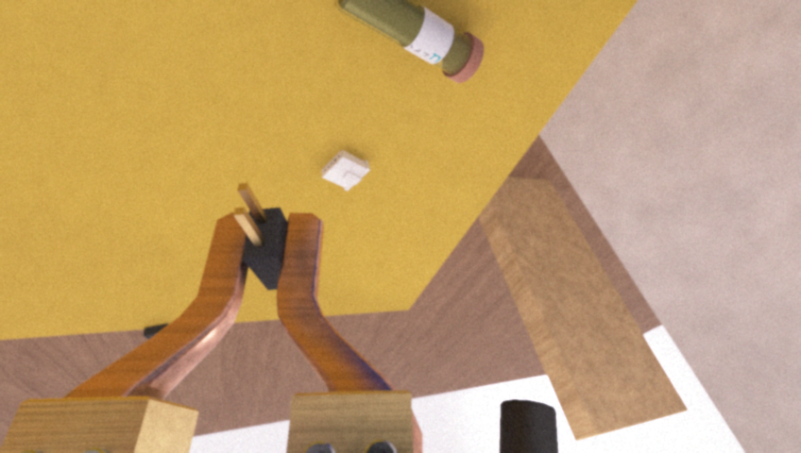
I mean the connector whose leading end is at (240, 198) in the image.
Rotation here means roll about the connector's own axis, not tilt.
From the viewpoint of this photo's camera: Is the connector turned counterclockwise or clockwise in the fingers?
counterclockwise
